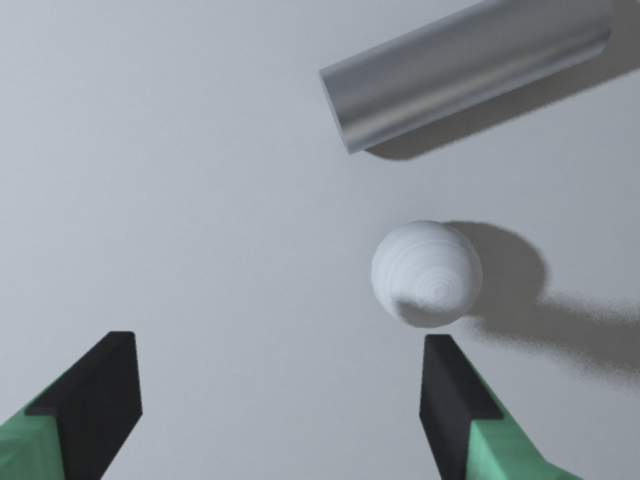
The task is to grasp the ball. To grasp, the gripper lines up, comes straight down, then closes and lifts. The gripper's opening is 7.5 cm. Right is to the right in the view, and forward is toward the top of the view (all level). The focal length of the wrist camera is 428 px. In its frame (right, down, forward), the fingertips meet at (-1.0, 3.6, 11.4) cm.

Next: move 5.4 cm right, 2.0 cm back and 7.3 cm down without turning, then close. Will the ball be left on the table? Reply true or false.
true
